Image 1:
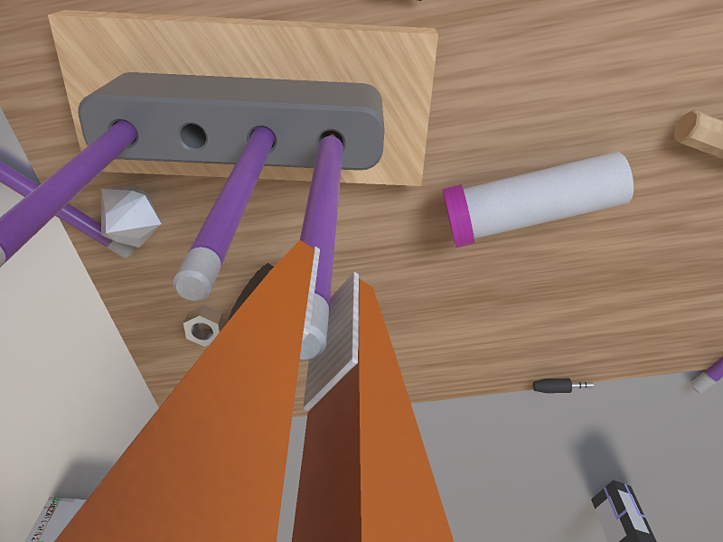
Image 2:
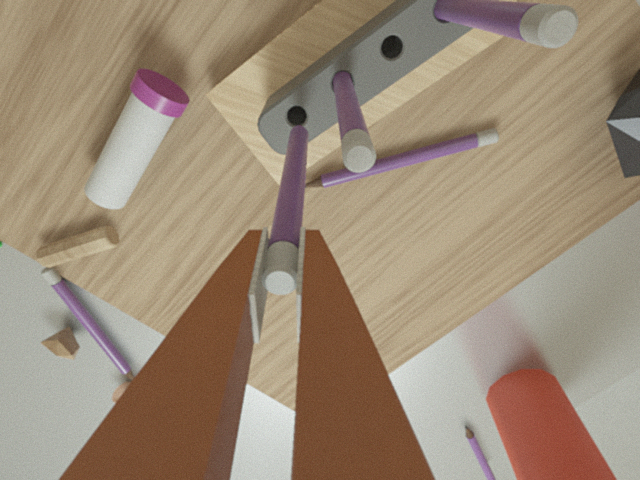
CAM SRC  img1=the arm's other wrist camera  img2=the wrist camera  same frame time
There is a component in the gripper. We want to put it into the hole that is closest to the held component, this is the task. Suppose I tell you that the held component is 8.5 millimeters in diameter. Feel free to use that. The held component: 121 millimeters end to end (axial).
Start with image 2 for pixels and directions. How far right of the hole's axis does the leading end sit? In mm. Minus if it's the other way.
+2
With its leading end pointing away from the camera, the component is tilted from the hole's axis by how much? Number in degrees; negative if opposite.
-1
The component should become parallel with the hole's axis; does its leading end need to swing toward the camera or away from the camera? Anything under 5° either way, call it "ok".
ok
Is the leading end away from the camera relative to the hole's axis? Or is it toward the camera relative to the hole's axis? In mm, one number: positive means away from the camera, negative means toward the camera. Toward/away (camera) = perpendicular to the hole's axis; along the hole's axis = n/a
+3
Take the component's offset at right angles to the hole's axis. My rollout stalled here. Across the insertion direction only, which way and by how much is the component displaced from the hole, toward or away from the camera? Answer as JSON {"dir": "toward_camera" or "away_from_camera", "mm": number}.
{"dir": "away_from_camera", "mm": 3}
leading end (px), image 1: [332, 134]
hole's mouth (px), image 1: [330, 143]
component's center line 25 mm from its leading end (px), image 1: [329, 158]
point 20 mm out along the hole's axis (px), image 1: [327, 163]
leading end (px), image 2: [300, 125]
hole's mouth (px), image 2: [296, 116]
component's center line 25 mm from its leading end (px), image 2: [298, 142]
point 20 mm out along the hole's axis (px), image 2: [294, 128]
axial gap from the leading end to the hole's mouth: 2 mm
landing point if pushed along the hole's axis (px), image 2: [300, 124]
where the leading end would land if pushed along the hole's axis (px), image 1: [332, 133]
